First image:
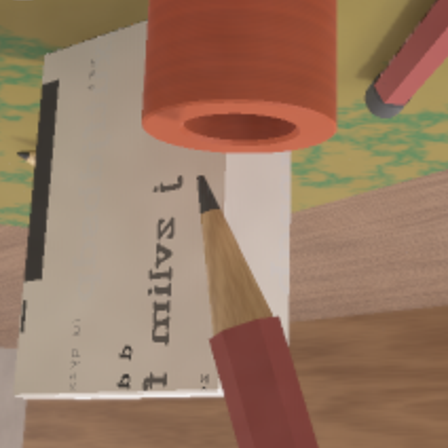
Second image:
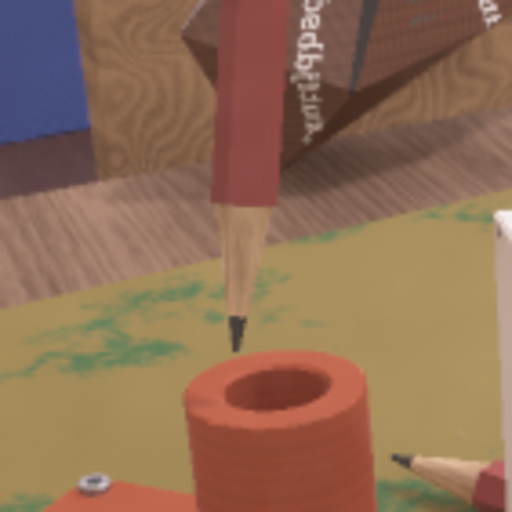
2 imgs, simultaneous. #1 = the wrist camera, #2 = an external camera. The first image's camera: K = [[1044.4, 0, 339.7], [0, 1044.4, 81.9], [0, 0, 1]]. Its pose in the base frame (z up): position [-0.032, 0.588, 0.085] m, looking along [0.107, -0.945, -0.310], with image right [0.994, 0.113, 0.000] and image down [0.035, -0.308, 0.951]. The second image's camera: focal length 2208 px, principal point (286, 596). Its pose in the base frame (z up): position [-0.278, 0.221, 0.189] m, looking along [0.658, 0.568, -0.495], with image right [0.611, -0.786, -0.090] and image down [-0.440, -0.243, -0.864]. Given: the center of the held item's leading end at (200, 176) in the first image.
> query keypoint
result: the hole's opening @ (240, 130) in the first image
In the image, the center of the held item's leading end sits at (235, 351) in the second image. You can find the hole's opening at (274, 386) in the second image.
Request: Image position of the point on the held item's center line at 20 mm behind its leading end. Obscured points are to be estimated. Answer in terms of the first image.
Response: (237, 306)
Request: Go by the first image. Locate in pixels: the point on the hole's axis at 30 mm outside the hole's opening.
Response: (233, 331)
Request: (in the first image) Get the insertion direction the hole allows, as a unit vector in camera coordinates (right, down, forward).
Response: [0.00, -0.95, 0.31]
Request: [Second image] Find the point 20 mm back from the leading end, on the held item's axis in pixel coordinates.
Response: (242, 224)
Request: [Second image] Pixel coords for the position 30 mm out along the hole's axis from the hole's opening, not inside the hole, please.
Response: (256, 209)
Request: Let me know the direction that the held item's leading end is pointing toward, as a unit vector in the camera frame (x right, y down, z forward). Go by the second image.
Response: [-0.06, 0.97, 0.24]
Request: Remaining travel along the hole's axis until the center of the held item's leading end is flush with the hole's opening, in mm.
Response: 7.9 mm
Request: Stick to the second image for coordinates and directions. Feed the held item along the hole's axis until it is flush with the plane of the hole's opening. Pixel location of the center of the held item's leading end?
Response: (240, 397)
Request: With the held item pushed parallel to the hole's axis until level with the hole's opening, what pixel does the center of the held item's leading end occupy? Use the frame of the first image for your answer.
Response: (202, 124)
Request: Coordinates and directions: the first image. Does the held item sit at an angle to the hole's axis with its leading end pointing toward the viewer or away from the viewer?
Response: Away
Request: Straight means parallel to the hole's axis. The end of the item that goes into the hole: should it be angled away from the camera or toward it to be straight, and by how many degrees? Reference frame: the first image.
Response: Toward the camera, 3.2°
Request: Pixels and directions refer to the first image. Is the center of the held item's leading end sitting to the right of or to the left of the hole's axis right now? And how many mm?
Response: 5.7 mm left
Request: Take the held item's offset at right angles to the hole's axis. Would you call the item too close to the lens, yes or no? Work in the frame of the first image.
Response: Yes
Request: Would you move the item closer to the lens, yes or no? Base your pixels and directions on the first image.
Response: No
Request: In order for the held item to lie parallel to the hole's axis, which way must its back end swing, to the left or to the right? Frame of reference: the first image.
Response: Left
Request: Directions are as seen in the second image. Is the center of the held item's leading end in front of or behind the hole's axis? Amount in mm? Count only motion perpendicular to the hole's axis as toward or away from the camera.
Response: 2.7 mm in front
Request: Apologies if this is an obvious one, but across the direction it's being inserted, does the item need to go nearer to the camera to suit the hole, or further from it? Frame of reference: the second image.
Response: further
